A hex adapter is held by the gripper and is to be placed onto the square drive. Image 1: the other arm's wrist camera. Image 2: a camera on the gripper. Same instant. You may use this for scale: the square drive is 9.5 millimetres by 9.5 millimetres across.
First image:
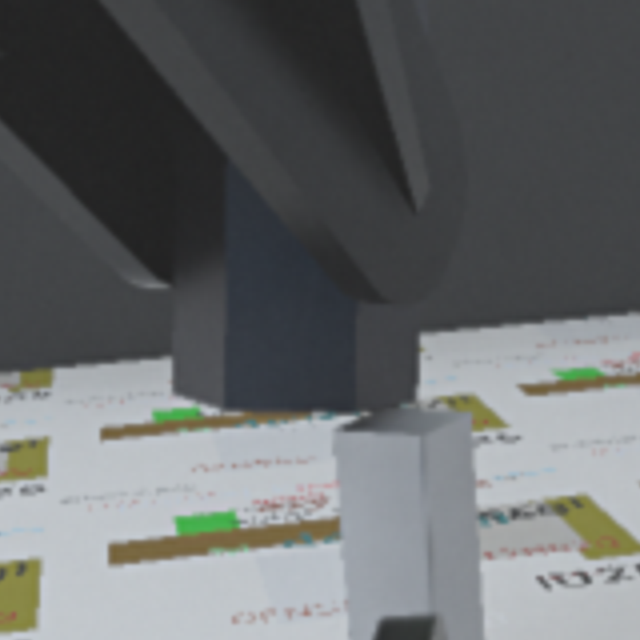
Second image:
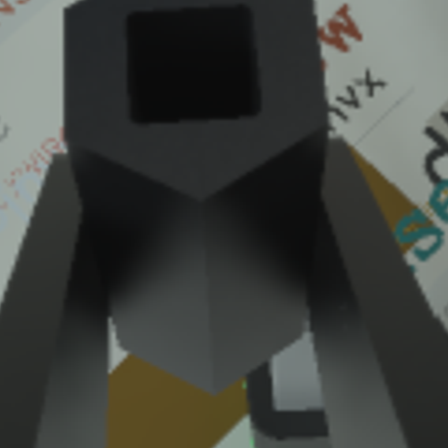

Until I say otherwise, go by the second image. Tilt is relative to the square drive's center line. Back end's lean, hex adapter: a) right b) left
a
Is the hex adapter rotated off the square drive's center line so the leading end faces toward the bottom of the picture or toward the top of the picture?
Down
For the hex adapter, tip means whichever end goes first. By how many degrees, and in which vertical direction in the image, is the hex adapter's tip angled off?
6.7° down
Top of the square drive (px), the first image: x=403, y=420
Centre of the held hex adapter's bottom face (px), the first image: x=296, y=399
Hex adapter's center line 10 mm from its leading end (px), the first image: x=297, y=291
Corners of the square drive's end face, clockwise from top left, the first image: x=329, y=430, x=384, y=406, x=474, y=411, x=423, y=436
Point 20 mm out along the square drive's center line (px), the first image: x=387, y=198
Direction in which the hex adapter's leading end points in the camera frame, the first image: [-0.03, 0.99, 0.13]
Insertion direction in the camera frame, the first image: [0.05, 0.98, 0.21]
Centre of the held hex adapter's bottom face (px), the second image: x=207, y=291
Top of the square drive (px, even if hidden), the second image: x=310, y=287
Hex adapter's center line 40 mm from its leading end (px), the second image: x=196, y=122
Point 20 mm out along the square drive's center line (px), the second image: x=314, y=237
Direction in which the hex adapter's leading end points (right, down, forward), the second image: [0.06, 0.54, 0.84]
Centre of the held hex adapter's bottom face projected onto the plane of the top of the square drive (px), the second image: x=208, y=294
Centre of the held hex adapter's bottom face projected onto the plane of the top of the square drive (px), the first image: x=297, y=414
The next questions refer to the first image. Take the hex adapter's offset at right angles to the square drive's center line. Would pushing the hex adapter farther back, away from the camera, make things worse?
Yes
